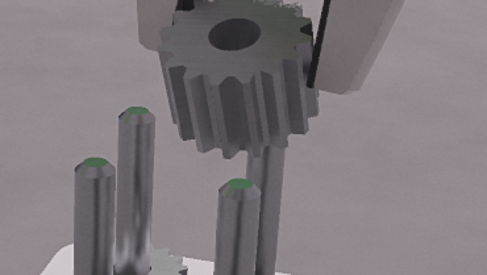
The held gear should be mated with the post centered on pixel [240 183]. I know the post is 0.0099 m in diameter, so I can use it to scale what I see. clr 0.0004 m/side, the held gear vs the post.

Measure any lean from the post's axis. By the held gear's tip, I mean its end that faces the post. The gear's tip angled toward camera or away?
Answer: away
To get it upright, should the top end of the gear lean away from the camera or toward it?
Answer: away
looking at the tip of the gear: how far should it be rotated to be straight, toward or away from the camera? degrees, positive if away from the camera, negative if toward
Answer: -20.1°
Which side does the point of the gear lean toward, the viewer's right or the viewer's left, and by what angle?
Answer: The viewer's right, 9.5°
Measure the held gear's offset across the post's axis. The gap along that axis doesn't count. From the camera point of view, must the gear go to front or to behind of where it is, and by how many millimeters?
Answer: To behind, 16.5 mm
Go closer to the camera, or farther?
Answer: Farther.
